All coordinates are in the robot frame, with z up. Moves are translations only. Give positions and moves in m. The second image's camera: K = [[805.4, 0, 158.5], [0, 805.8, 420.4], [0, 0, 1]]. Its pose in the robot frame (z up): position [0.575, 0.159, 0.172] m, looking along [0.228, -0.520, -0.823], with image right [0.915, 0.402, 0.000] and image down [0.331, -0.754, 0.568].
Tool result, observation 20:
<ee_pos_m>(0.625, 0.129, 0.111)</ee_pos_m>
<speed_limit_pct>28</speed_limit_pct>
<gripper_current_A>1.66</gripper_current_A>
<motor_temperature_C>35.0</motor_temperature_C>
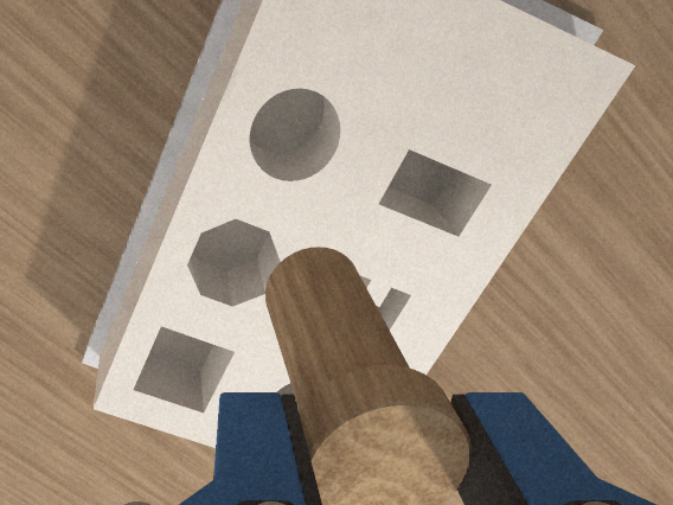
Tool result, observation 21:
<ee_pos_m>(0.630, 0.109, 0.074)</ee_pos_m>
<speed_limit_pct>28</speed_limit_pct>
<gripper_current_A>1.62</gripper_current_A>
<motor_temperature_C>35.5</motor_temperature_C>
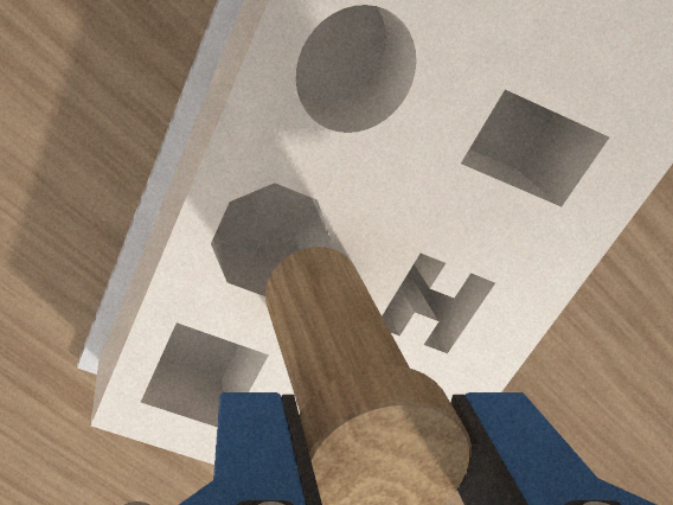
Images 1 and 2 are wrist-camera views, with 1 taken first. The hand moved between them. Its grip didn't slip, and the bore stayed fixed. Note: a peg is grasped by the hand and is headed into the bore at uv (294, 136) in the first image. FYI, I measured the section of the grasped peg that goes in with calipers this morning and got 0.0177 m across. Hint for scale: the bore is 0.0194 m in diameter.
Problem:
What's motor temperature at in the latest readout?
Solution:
35.5 C
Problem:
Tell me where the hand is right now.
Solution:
(0.630, 0.109, 0.074)
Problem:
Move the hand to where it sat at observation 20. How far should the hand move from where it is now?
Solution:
(-0.005, 0.020, 0.037)
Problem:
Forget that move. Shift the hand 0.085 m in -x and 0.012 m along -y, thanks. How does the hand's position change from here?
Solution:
(-0.085, -0.012, 0.000)
